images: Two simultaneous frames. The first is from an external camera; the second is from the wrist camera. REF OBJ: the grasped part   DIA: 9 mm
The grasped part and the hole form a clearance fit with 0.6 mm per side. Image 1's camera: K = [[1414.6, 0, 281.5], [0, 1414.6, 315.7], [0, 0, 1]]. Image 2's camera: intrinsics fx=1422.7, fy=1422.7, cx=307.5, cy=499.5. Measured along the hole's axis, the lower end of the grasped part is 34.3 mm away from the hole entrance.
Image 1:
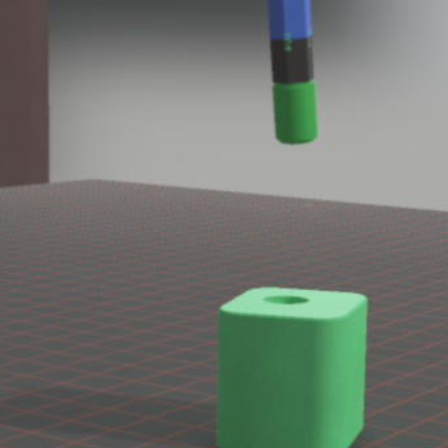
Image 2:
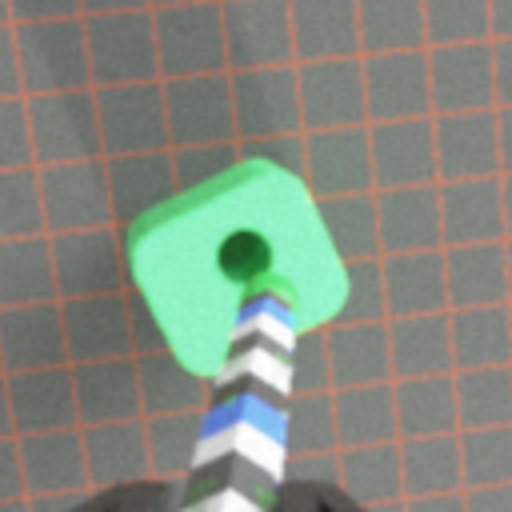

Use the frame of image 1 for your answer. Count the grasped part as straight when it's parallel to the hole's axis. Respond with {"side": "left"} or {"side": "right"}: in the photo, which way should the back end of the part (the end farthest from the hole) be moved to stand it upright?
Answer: {"side": "right"}
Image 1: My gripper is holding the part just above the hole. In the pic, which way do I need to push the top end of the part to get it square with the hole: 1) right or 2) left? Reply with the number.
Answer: 1
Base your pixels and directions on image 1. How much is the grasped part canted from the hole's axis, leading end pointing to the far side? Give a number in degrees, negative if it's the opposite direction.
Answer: 8
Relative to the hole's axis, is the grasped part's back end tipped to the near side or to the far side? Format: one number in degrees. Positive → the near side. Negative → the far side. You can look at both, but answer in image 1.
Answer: 8
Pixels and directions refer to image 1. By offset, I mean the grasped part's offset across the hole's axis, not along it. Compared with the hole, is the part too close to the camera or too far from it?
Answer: Too close
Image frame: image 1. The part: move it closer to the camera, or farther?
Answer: Farther
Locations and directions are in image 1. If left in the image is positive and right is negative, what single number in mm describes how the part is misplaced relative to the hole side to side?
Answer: -1.5 mm
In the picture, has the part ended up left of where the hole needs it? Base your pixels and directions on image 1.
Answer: No
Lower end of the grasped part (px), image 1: [296, 141]
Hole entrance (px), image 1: [286, 299]
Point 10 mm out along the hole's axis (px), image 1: [287, 254]
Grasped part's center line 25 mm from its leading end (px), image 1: [289, 20]
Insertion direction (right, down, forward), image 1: [-0.02, 0.98, 0.19]
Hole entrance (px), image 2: [245, 257]
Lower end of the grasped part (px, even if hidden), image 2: [269, 300]
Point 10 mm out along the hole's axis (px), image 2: [251, 265]
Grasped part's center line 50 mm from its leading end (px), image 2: [254, 381]
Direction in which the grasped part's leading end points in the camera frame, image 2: [0.01, -0.32, 0.95]
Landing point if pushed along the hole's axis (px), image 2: [244, 268]
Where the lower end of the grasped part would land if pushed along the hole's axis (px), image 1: [292, 301]
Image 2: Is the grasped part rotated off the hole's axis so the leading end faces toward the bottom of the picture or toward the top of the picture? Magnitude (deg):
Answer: Up, 1°
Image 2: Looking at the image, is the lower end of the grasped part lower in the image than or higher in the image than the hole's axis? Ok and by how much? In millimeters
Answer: Lower, 2.0 mm
